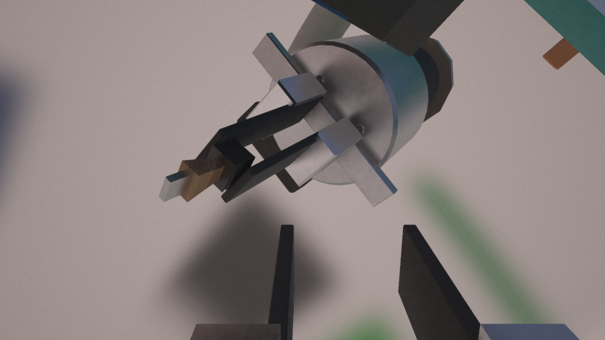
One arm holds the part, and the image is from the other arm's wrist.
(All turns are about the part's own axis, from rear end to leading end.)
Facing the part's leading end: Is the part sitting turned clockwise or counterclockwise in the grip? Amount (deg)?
counterclockwise, 15.2 deg
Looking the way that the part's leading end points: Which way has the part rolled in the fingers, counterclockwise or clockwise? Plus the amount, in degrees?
clockwise, 15.2 deg
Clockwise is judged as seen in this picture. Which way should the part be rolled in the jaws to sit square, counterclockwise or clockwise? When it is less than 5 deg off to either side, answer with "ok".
clockwise
